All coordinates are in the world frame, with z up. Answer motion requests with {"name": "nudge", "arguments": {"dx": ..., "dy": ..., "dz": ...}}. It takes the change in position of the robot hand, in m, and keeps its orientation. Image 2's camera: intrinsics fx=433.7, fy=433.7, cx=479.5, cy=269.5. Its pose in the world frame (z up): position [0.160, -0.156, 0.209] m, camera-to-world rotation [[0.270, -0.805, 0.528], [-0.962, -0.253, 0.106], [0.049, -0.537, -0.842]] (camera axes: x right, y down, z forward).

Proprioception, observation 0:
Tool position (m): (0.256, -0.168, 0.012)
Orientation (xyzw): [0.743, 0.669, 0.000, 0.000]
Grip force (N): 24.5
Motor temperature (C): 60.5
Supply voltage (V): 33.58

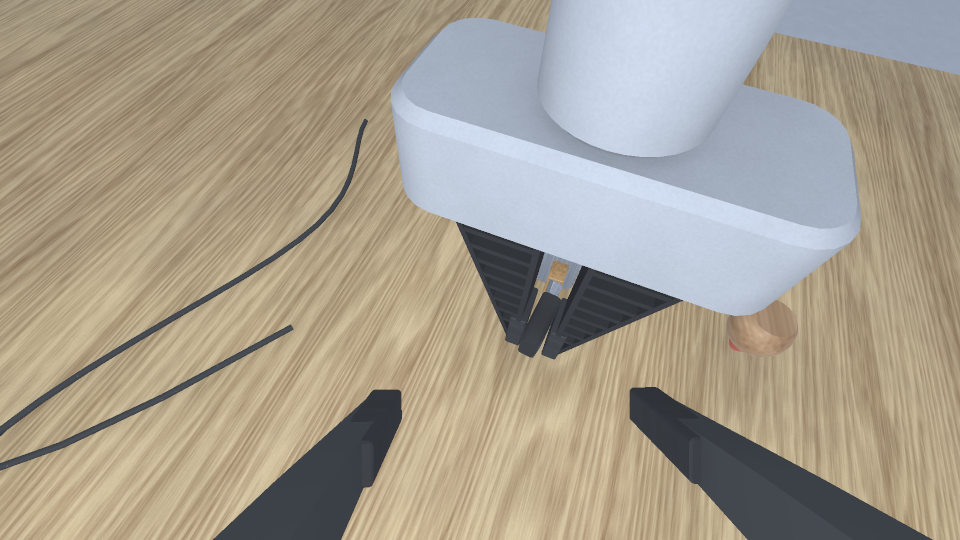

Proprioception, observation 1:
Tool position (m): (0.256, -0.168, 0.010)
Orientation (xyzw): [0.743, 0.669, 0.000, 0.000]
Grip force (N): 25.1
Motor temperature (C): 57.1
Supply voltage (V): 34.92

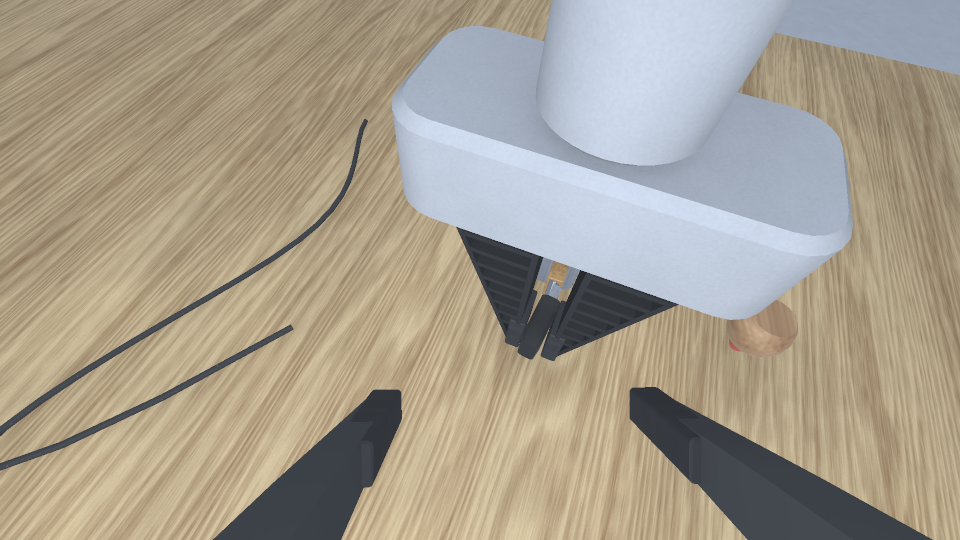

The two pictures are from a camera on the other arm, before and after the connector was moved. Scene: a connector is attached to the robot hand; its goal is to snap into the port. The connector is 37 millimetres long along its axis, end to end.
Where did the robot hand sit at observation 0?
(0.256, -0.168, 0.012)

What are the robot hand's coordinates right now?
(0.256, -0.168, 0.010)
